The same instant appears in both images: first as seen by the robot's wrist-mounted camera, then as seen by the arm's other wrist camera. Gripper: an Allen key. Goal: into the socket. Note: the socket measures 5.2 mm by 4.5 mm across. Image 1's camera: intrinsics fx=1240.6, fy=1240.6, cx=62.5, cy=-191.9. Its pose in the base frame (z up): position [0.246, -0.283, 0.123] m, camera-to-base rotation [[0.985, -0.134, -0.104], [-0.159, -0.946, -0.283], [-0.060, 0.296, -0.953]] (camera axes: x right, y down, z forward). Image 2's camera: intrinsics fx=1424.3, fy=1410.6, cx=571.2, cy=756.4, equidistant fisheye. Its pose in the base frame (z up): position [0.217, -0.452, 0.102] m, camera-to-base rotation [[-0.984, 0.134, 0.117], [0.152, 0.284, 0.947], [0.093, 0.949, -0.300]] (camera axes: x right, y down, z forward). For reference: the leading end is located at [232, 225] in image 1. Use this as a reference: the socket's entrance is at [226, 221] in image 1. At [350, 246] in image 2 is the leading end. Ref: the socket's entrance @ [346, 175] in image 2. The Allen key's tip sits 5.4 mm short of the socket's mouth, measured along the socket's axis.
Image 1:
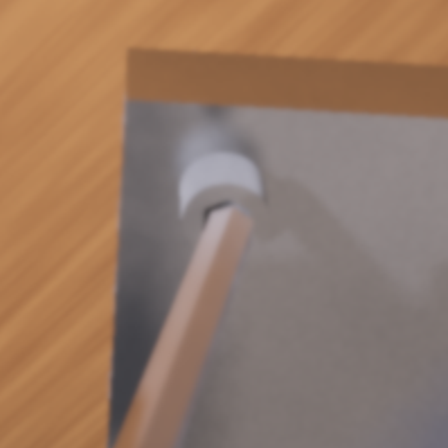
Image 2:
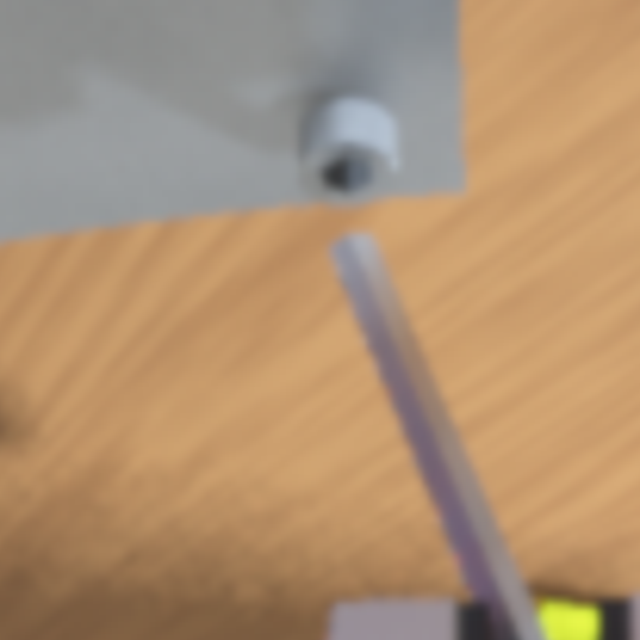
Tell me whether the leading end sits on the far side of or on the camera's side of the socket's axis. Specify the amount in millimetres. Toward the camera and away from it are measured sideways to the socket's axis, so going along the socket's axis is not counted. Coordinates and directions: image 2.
3.5 mm to the far side
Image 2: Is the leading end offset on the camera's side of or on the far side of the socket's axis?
Far side
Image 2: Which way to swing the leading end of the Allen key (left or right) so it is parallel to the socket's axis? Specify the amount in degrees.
16 degrees right
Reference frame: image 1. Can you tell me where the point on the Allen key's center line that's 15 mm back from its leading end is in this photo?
[193, 328]
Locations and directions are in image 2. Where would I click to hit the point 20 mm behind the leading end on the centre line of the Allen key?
[424, 421]
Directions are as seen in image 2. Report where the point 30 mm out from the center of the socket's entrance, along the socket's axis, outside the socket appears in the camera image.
[352, 462]
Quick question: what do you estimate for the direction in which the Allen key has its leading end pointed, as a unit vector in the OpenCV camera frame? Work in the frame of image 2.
[-0.37, -0.89, 0.27]
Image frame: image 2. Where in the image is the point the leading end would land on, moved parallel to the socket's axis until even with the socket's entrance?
[350, 200]
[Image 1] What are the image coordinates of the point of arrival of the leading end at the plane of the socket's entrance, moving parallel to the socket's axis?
[228, 191]
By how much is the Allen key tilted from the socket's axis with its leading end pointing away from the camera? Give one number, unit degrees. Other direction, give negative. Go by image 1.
3
